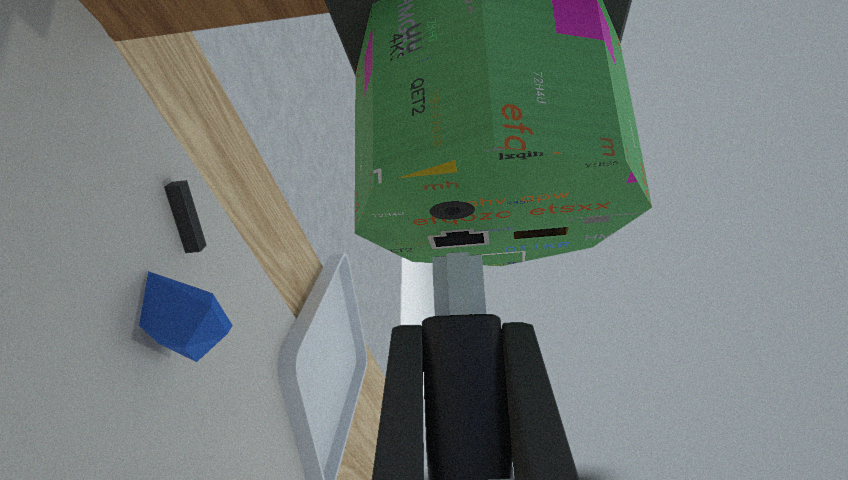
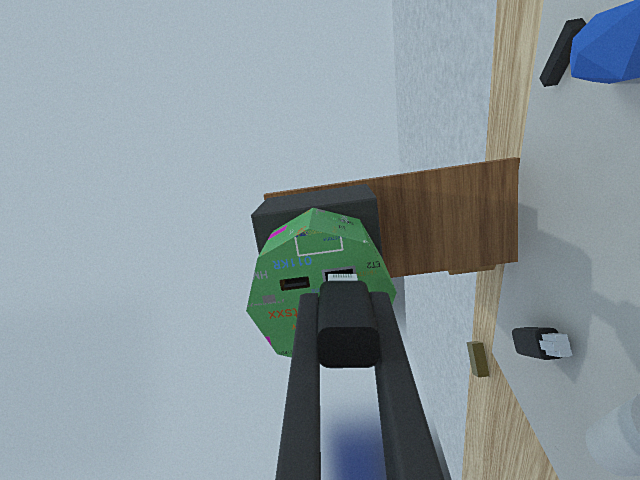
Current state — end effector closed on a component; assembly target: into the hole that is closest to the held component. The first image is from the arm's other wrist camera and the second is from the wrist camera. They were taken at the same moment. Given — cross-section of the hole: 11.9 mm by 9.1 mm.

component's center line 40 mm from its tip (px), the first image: (467, 435)
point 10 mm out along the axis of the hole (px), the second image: (340, 287)
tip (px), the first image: (456, 259)
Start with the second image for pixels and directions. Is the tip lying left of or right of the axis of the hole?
right
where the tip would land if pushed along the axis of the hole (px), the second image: (341, 276)
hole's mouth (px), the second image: (339, 277)
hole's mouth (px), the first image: (459, 240)
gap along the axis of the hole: 5 mm
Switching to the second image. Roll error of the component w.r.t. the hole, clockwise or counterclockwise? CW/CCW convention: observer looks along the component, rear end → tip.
clockwise
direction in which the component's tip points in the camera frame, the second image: [0.02, -0.28, 0.96]
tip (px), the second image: (342, 281)
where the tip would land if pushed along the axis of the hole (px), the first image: (455, 240)
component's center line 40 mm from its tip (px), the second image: (346, 332)
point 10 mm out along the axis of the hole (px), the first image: (461, 279)
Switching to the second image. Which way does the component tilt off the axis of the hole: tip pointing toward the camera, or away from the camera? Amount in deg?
0 deg
